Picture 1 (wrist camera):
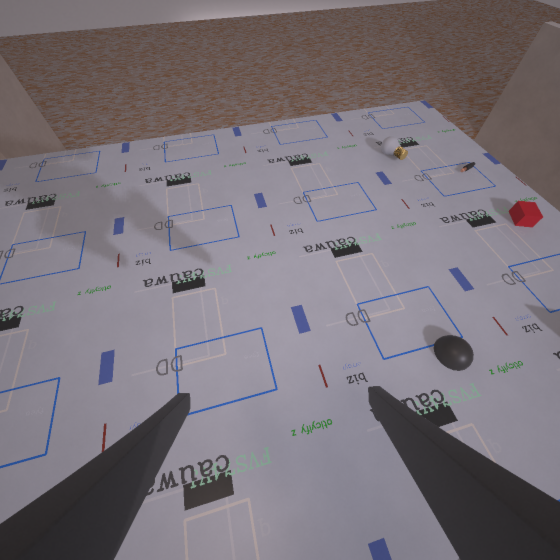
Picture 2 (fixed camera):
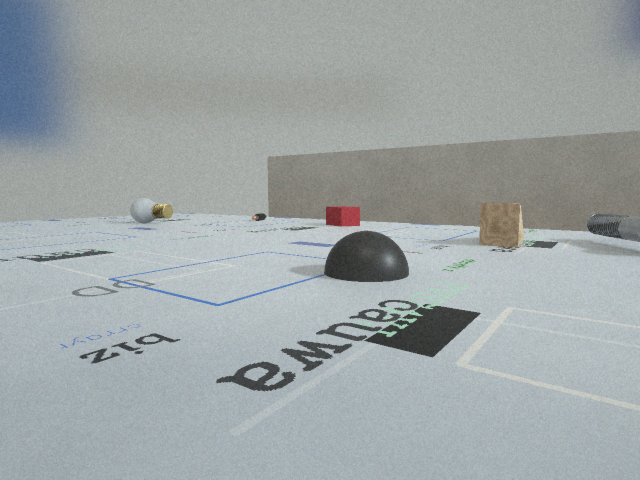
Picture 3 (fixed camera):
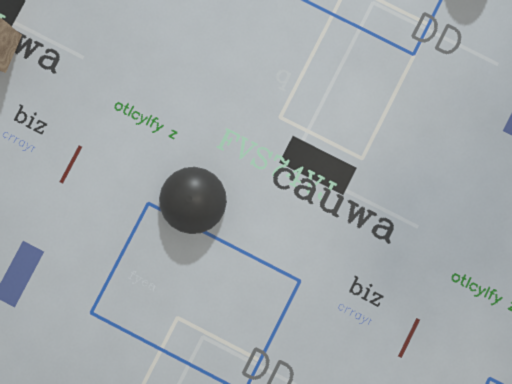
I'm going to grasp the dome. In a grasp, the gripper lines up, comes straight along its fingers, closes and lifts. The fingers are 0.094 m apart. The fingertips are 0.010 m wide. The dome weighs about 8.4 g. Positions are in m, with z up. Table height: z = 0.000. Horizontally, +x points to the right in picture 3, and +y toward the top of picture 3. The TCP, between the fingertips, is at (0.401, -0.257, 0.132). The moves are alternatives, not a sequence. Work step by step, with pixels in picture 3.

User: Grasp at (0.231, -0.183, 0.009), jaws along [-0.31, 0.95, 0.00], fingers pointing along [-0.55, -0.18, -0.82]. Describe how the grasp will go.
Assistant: Open fingertips: (188, 114) and (241, 279)
Their height above the table: 0.009 m
Way in: clear.
The fingers overlap it by 0.004 m from their tips.
They meet a corner or a slope.
That's too steep for friction to hold.
Answer: It slips out as the fingers close.

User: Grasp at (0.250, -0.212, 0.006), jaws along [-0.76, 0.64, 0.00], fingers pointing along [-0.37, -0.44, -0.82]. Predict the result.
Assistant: Open fingertips: (183, 193) and (315, 304)
Their height above the table: 0.006 m
Way in: a finger hits the dome at (193, 178).
Answer: A finger hits the dome on the way in.
